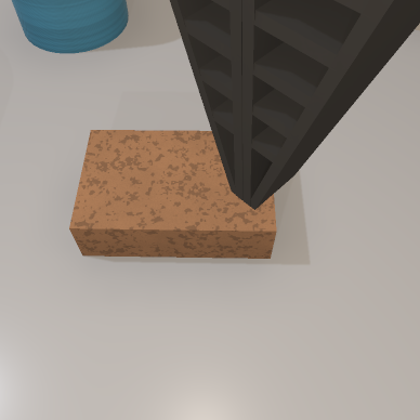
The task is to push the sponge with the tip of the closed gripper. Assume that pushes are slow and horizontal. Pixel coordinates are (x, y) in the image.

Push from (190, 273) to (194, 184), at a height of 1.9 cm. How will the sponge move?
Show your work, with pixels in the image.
In the image, it goes mostly up.
The center of mass is at (177, 192). Projected to the push's height, it's at (177, 187).
The push's line passes right of the center of mass.
Pushing up, right of the center of mass, turns it counterclockwise.
Answer: It slides, and turns counterclockwise by about 25° (seen from above).
